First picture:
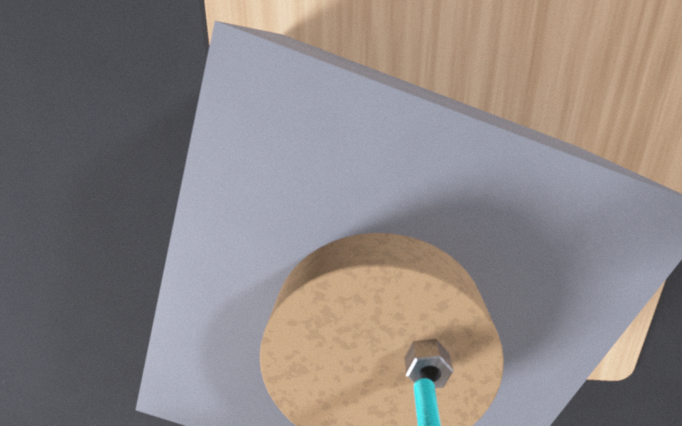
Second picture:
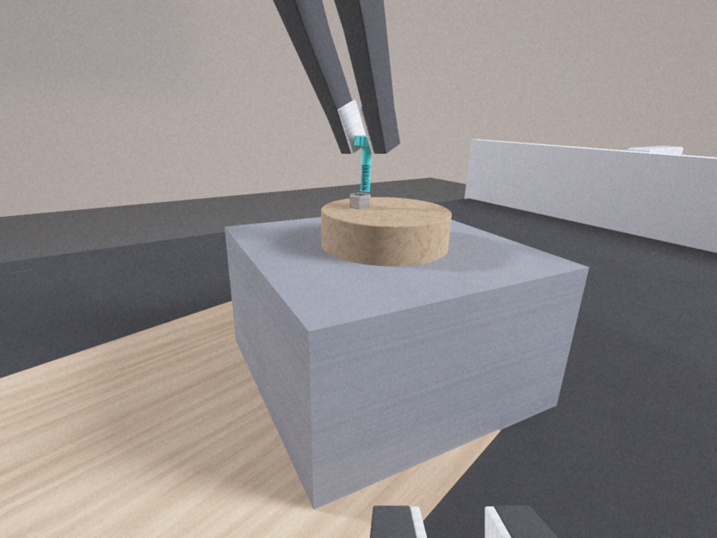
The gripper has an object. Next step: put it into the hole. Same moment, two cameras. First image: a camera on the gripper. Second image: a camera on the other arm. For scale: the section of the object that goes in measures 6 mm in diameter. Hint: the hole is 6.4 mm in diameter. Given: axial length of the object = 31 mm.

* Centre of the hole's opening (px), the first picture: (430,374)
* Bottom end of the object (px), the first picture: (424,385)
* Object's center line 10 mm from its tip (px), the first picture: (427,415)
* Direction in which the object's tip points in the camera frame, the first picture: [0.09, -0.38, 0.92]
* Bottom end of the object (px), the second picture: (365,190)
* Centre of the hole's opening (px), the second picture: (359,194)
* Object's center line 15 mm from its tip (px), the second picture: (366,165)
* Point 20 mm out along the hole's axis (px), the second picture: (360,159)
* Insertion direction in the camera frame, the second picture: [-0.02, 0.93, 0.36]
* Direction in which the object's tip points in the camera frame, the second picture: [-0.04, 0.93, 0.37]
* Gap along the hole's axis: 2.2 mm
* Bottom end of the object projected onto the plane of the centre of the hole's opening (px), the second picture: (364,194)
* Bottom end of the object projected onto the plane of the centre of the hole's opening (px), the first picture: (423,380)
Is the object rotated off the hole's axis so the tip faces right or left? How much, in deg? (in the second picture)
1° left
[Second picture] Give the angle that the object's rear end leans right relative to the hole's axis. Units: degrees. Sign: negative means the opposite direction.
1
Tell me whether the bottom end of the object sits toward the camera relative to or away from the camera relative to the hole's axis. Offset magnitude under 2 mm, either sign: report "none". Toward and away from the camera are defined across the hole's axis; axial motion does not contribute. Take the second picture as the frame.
none
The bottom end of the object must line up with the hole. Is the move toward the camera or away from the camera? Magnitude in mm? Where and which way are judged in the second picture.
0.6 mm toward
